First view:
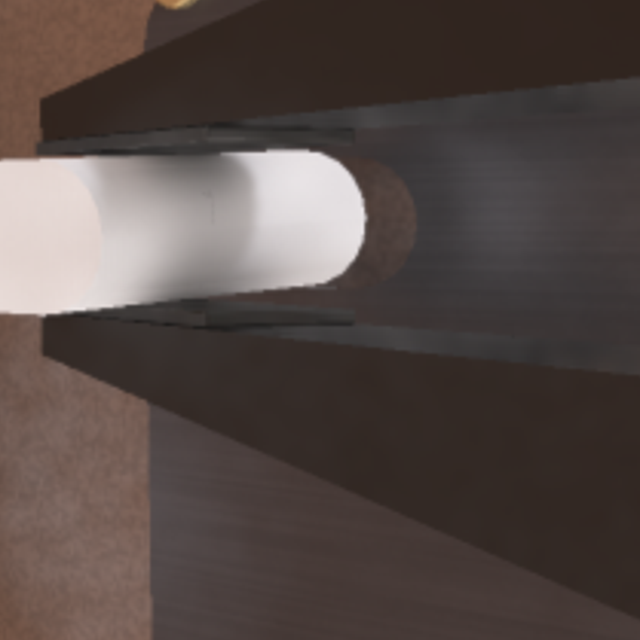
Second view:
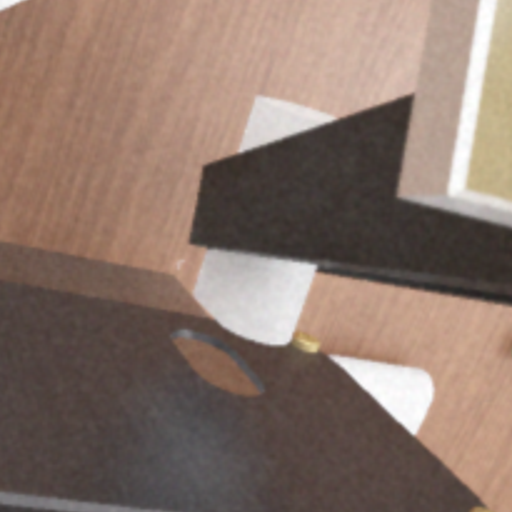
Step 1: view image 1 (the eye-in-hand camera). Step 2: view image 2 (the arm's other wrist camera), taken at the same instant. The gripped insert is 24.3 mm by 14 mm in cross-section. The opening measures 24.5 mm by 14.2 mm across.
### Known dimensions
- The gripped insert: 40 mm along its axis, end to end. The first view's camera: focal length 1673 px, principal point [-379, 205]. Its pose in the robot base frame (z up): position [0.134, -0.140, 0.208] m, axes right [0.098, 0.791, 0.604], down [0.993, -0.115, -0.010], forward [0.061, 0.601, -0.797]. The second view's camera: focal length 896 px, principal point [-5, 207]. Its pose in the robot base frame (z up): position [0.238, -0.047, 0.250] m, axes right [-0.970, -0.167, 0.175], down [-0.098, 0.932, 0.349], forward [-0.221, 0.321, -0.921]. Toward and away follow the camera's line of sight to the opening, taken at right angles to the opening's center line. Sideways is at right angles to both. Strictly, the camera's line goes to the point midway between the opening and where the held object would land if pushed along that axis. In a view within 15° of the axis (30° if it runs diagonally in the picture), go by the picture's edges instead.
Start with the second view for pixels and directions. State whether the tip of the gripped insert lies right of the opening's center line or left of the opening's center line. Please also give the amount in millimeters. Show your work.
Tip at [239, 315], opening at [216, 360]
Gap along the axis ≈ 10.6 mm
Pushed straight in, it lands at [220, 363]
Its miss has a component of 5.0 px right
Scale that way ≈ 5.38 px/mm
Offset = 5.0 / 5.38 = 0.9 mm
So: Right, 0.9 mm
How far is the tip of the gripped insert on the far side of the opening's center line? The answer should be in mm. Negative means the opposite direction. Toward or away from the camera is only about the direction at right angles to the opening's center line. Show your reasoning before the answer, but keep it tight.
The second view: tip at [239, 315], opening at [216, 360]
The first view: tip at [257, 218], opening at [306, 222]
Let g be the gap along the axis, d the offset away from the second view's camera, and s the offset to the right in the second view
s ≈ 0.9 mm
In the second view it looks 9.7 mm out along the axis: 0.93 g + 0.37 d = 9.7
In the first view it looks -0.6 mm across the axis (down is positive): -0.56 d - 0.83 s = -0.6
Solving: g = 10.5 mm, d = -0.3 mm
So: -0.3
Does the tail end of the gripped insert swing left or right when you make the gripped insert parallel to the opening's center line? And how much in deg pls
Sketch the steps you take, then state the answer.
Tip at [239, 315]
30 mm back along its center line: [290, 165]
If it were straight, that would be at [297, 168]
The difference has a component of 7.6 px left
At about 5.78 px/mm, that's 7.6 / 5.78 = 1.3 mm
Its tail end leans asin(1.3 / 30) = 2° that way, so its tip points right
So: Right, 2°
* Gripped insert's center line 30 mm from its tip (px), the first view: [67, 231]
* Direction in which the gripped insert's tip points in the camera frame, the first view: [0.82, -0.04, 0.57]
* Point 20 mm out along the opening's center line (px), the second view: [252, 268]
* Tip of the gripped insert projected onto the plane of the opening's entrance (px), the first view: [312, 216]
